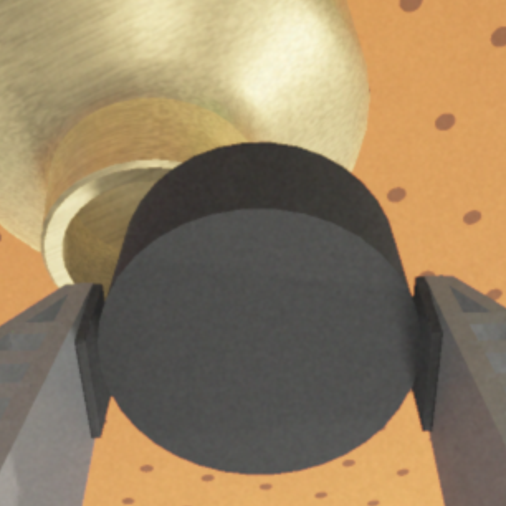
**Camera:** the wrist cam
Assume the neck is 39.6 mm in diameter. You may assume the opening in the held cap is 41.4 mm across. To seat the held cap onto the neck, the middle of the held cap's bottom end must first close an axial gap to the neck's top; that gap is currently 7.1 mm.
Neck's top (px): [157, 256]
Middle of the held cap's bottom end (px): [259, 272]
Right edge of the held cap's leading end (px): [396, 270]
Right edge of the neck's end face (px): [266, 250]
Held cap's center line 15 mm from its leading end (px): [259, 320]
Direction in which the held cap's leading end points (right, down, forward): [0.00, -0.54, 0.84]
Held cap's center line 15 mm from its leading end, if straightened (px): [267, 339]
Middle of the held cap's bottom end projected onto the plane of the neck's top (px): [256, 243]

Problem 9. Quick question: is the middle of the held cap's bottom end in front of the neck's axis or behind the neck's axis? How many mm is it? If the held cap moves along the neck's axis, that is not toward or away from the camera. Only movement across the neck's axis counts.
1.7 mm in front

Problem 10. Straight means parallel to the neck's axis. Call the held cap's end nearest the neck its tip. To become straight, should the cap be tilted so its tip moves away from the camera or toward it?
It should be tilted so its tip moves toward the camera.

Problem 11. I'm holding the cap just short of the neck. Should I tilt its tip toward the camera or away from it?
Toward the camera.
